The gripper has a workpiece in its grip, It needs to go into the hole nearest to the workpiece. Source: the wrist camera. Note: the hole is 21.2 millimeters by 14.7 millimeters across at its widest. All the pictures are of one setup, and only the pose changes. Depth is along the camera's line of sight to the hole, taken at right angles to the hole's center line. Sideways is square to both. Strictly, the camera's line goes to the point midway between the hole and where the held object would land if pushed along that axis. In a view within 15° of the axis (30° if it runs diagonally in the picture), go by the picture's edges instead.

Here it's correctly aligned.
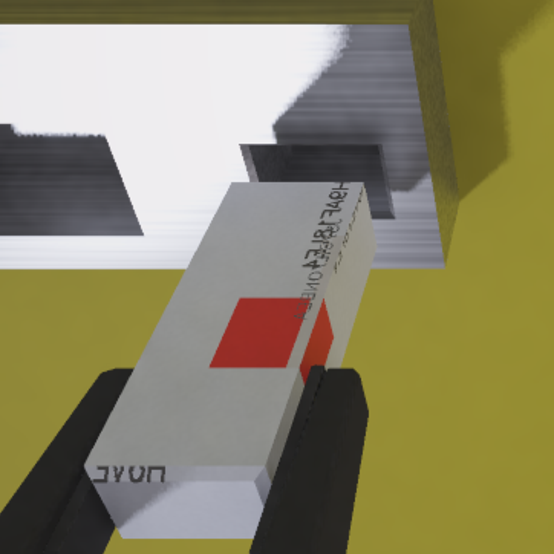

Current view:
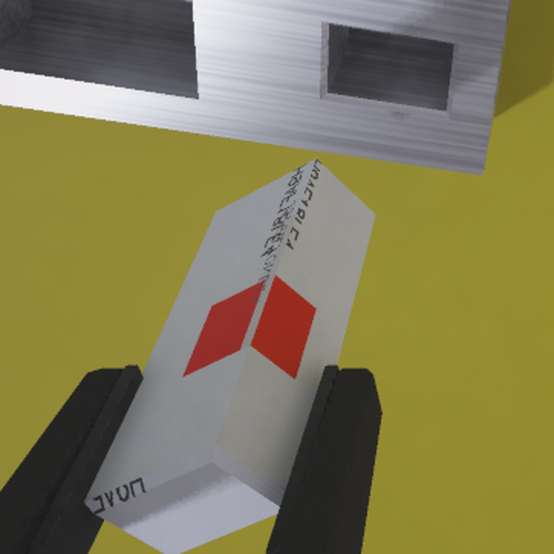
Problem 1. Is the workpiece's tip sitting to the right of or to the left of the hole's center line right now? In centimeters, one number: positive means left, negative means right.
+0.6
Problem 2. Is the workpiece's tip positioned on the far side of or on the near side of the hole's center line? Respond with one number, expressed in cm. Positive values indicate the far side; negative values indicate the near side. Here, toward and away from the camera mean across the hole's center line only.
+1.5
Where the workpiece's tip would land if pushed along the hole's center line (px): (334, 121)

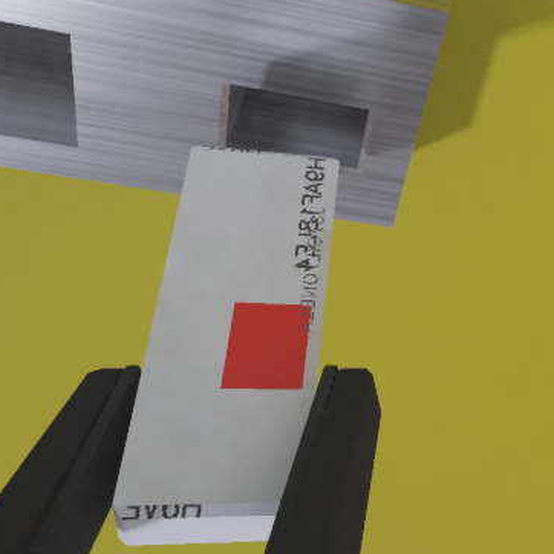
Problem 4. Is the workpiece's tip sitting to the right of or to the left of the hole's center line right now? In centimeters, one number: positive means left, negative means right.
+0.2
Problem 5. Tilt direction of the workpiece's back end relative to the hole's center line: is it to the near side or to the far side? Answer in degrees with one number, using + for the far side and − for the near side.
+7
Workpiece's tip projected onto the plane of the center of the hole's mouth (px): (278, 131)

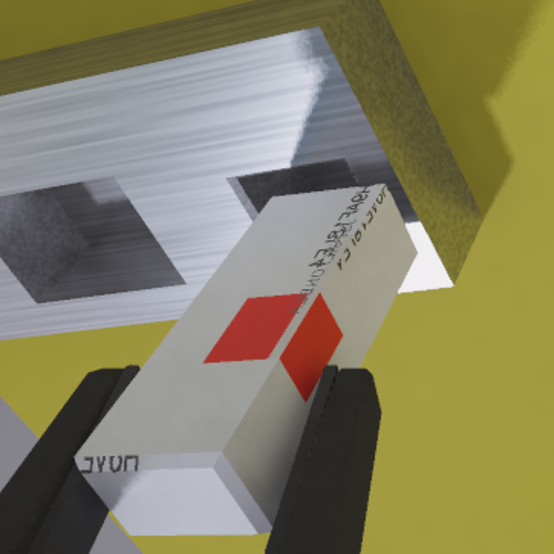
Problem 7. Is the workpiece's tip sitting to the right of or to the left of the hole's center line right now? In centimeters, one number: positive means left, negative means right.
-0.7
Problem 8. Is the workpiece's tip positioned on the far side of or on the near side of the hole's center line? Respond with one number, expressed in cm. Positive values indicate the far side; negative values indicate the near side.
-0.6
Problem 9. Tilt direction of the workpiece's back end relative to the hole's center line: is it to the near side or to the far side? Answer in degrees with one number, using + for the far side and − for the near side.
-1
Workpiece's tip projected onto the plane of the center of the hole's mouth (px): (355, 208)

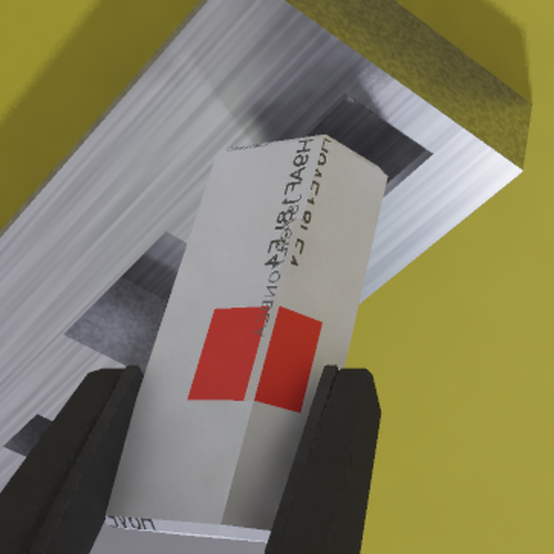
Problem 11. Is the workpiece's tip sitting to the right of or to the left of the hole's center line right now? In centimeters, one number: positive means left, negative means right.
+0.6
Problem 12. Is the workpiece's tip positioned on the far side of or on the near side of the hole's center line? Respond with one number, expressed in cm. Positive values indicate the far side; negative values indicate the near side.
-0.3
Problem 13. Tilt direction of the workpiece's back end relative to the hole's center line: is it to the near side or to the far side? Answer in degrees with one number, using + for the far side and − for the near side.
+26
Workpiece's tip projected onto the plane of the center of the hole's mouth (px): (313, 137)

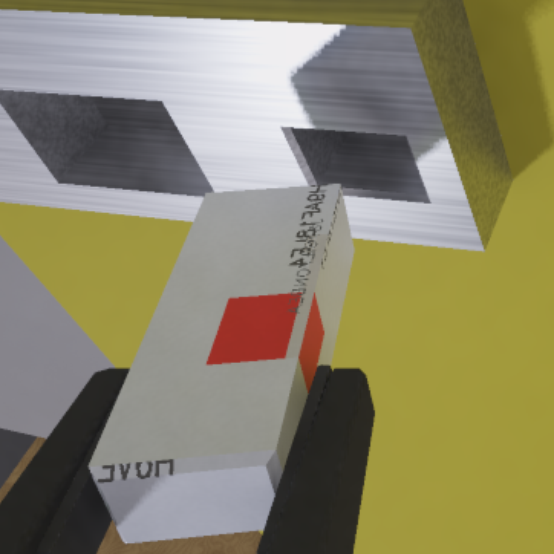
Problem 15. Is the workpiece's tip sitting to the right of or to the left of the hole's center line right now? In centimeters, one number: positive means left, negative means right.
+0.6
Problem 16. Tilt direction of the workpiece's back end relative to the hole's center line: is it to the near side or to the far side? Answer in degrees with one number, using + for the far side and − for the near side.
-18
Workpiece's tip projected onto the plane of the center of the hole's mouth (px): (320, 158)
